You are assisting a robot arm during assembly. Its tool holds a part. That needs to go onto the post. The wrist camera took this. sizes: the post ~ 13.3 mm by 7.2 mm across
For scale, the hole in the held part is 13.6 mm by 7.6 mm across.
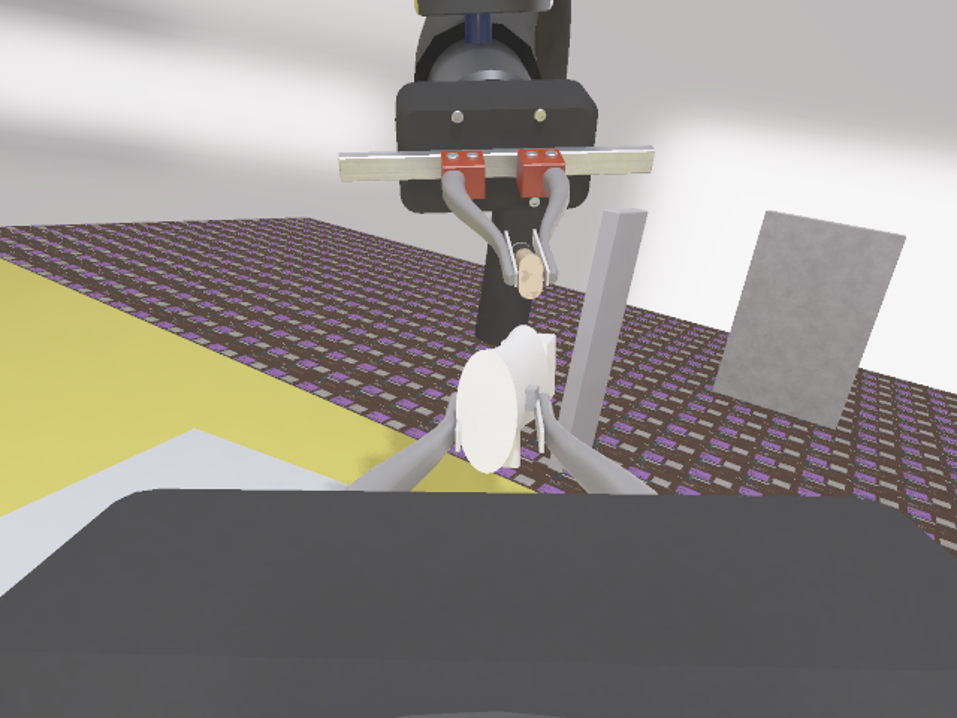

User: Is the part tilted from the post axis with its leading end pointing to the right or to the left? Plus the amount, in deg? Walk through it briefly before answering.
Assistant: Leading end at (534,364)
50 mm back along its center line: (494,403)
If it were straight, that would be at (545,408)
The difference has a component of 50.5 px to the left
At about 4.3 px/mm, that's 50.5 / 4.3 = 11.7 mm
Its tail end leans asin(11.7 / 50) = 14° that way, so its leading end points to the right
Final answer: 14° right
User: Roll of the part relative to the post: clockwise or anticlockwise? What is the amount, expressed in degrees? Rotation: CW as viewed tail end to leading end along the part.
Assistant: 2° anticlockwise
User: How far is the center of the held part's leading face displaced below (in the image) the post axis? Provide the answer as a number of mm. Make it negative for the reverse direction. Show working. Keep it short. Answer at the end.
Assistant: Leading end at (534,364), post at (530,277)
Gap along the axis ≈ 1.7 mm
Pushed straight on, it lands at (533,362)
Its miss has a component of 85.7 px toward the bottom of the picture
Scale that way ≈ 3.25 px/mm
Offset = 85.7 / 3.25 = 26.4 mm
Final answer: 26.4
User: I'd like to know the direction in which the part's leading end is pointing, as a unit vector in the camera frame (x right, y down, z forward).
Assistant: [0.27, -0.18, 0.95]
